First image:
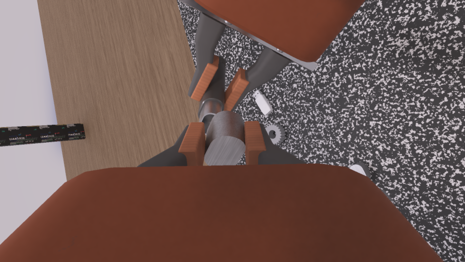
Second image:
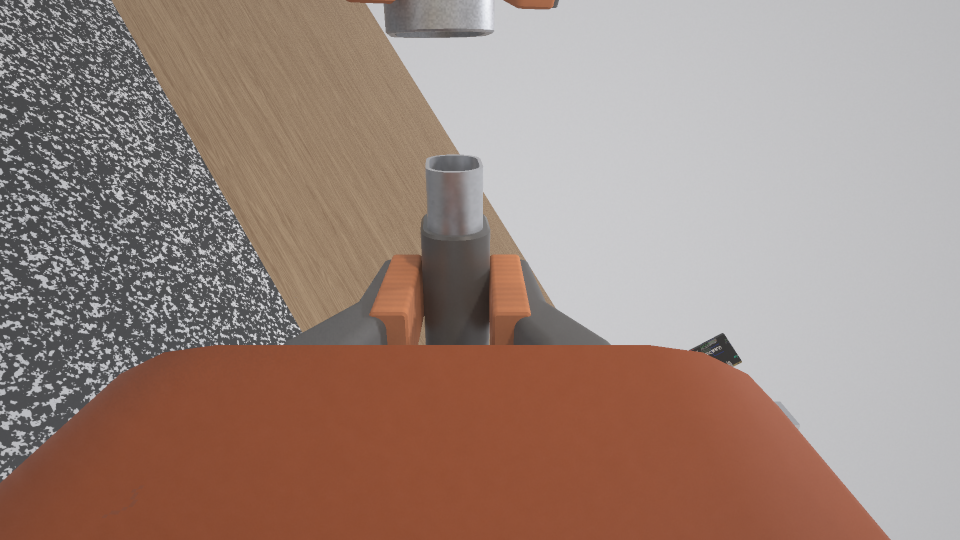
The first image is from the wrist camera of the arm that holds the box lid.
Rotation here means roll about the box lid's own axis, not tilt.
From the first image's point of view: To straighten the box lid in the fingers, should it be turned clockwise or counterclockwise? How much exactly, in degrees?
23° counterclockwise

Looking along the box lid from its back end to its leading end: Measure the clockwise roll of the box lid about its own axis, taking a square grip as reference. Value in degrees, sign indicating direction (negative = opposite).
23
